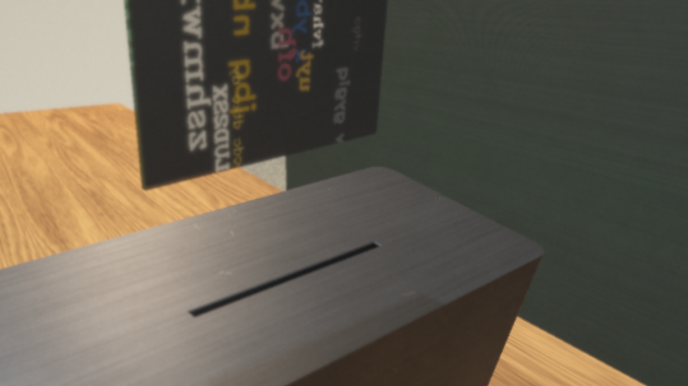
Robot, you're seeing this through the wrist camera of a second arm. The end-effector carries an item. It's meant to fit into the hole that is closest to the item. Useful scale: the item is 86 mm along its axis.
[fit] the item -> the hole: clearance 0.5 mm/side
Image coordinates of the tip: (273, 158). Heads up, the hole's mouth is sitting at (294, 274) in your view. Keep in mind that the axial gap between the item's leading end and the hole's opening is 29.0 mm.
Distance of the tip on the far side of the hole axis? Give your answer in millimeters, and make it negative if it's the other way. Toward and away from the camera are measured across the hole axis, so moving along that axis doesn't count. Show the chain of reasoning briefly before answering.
Tip at (273, 158), hole at (294, 274)
Gap along the axis ≈ 29.0 mm
Pushed straight in, it lands at (255, 292)
Its miss has a component of 23.7 px nearer to the camera
Scale that way ≈ 2.54 px/mm
Offset = 23.7 / 2.54 = 9.3 mm
=> -9.3
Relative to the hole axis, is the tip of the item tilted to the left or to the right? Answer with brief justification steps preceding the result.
Tip at (273, 158)
20 mm back along its center line: (274, 37)
If it were straight, that would be at (289, 41)
The difference has a component of 15.8 px to the left
At about 6.15 px/mm, that's 15.8 / 6.15 = 2.6 mm
Its back end leans asin(2.6 / 20) = 7° that way, so its tip points to the right
=> right
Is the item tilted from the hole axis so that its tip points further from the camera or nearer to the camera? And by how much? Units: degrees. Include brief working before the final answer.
Tip at (273, 158)
20 mm back along its center line: (274, 37)
If it were straight, that would be at (289, 41)
The difference has a component of 2.8 px further from the camera
At about 1.58 px/mm, that's 2.8 / 1.58 = 1.8 mm
Its back end leans asin(1.8 / 20) = 5° that way, so its tip points nearer to the camera
=> nearer, 5°
